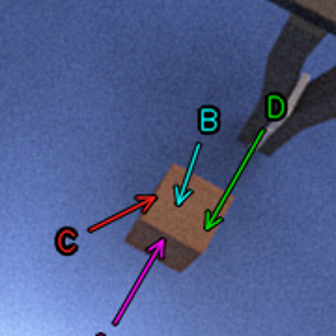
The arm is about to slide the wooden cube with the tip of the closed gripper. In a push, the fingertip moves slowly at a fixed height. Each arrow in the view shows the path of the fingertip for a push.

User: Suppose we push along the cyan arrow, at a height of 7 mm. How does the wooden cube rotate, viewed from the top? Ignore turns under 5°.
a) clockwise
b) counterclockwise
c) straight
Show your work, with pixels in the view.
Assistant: The push goes from (198, 144) to (178, 203).
In the view, it goes mostly down.
The center of mass is at (177, 220). Projected to the push's height, it's at (171, 226).
The push's line passes through the center of mass.
Pushing down, through the center of mass, slides it with almost no turn.
Answer: c
